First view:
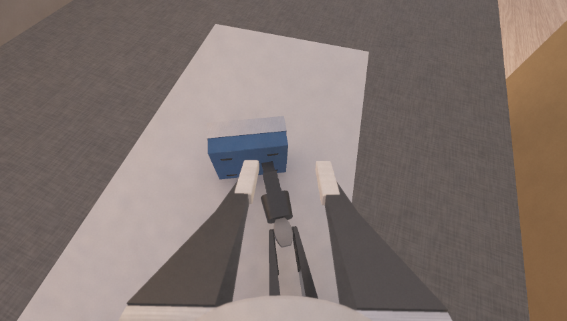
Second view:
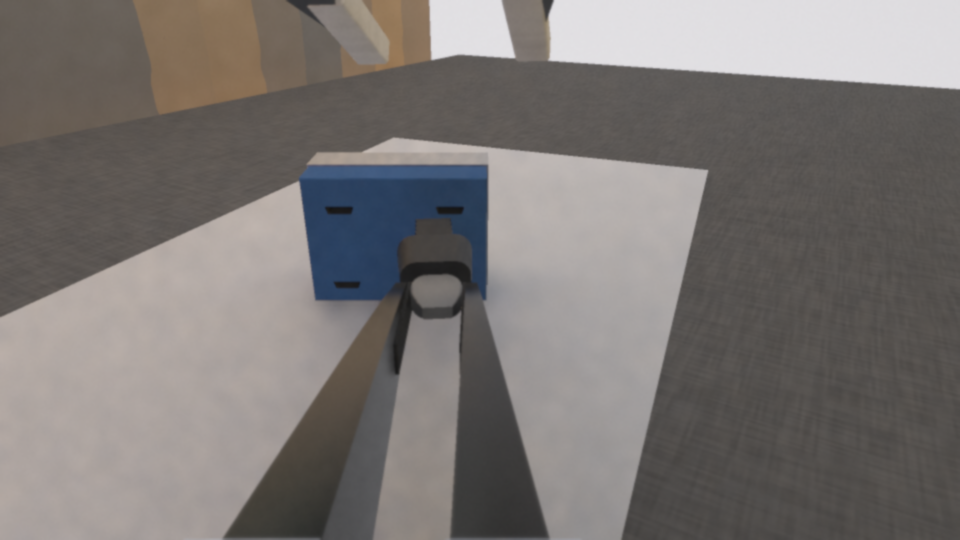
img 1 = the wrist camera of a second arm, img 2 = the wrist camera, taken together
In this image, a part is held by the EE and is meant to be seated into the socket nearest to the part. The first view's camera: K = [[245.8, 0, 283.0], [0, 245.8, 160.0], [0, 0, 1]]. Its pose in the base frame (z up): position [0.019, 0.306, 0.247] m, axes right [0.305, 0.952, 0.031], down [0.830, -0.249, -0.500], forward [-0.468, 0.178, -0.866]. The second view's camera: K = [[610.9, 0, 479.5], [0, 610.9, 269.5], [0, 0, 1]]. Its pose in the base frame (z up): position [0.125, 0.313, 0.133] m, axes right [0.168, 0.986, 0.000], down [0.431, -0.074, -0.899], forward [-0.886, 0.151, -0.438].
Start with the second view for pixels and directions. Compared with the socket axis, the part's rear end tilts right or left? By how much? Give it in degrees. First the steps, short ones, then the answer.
Leading end at [433, 222]
50 mm back along its center line: [435, 272]
If it were straight, that would be at [422, 282]
The difference has a component of 12.0 px right
At about 3.29 px/mm, that's 12.0 / 3.29 = 3.6 mm
Its rear end leans asin(3.6 / 50) = 4° that way, so its leading end points left
Answer: 4° right
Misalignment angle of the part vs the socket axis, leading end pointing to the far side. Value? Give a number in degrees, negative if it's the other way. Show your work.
If it were straight, the part would be seen about 22° from end-on
It's seen about 18° from end-on
Its rear end leans 22 - 18 = 4° to the near side, so its leading end points to the far side
Answer: 4
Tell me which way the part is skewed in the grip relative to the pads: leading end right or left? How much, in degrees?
5° left
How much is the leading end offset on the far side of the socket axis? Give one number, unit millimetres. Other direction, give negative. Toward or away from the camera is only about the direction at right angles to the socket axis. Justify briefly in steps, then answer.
The second view: leading end at [433, 222], socket at [450, 210]
The first view: leading end at [267, 162], socket at [272, 154]
Let g be the gap along the axis, d the offset away from the second view's camera, and s the offset to the right in the second view
s ≈ -5.6 mm
In the second view it looks 5.3 mm out along the axis: 0.35 g + 0.94 d + 0.03 s = 5.3
In the first view it looks 6.8 mm out along the axis: 0.86 g + 0.5 d + 0.12 s = 6.8
Solving: g = 6.8 mm, d = 3.3 mm
Answer: 3.3
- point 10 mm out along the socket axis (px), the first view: [274, 163]
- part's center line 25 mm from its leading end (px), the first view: [272, 186]
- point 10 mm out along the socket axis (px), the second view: [448, 220]
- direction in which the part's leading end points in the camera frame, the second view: [-0.08, -0.38, 0.92]
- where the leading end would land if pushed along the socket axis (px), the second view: [434, 215]
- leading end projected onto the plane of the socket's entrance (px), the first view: [266, 156]
